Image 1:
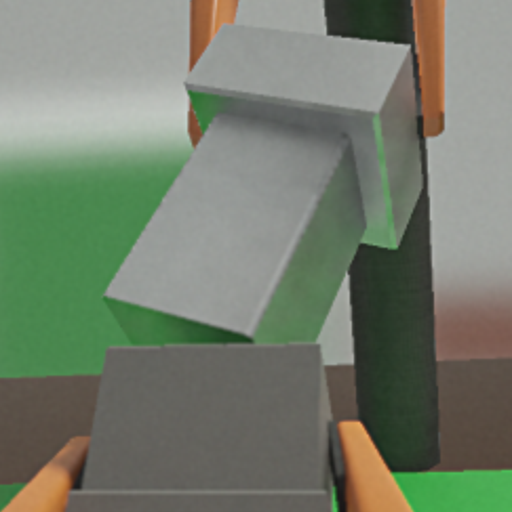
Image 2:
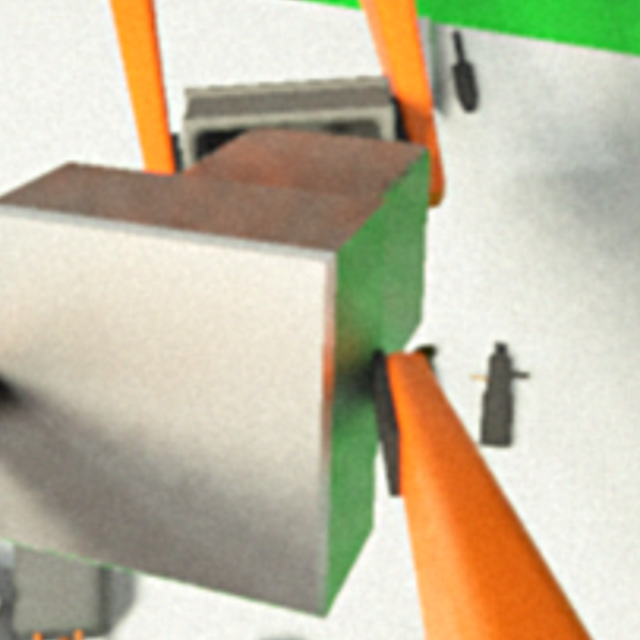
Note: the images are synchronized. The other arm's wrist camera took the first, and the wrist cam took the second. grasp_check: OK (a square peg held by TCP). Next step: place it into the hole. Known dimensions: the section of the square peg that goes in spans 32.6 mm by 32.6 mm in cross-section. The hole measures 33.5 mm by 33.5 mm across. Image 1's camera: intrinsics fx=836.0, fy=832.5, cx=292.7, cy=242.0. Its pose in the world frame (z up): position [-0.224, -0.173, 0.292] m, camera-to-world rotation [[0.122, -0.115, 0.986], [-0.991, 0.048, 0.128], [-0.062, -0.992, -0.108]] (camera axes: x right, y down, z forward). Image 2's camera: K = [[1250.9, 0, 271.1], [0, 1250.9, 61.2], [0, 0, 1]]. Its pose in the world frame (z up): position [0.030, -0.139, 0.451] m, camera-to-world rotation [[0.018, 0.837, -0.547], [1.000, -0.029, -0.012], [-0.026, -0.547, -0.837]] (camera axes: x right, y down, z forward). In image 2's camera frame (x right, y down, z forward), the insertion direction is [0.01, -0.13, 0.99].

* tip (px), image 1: (196, 358)
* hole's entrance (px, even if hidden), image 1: (229, 388)
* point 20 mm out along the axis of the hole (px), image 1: (236, 299)
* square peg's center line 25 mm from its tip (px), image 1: (247, 261)
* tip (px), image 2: (335, 226)
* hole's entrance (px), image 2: (293, 217)
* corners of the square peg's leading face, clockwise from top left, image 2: (250, 125), (431, 145), (423, 328), (247, 300)
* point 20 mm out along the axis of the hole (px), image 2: (294, 248)
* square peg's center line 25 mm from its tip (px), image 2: (287, 273)
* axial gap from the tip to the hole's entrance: 7 mm
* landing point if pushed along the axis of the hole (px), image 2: (334, 216)
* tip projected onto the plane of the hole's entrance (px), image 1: (192, 389)
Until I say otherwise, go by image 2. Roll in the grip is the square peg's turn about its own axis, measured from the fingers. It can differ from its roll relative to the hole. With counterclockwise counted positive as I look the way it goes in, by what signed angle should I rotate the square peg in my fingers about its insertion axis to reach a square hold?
3°
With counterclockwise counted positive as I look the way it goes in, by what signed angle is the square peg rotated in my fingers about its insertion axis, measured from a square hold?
-3°
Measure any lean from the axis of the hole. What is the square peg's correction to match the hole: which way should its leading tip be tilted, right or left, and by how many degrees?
Left, 20 degrees
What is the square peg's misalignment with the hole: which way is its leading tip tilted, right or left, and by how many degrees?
Right, 20 degrees
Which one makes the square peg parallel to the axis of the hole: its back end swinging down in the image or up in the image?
up
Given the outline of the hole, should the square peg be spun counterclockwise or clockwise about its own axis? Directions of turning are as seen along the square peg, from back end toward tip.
counterclockwise
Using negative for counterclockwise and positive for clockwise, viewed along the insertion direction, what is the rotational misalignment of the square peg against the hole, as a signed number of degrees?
+5°
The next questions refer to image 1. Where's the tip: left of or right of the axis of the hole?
left
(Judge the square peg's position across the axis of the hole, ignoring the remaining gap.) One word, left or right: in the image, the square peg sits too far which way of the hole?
left
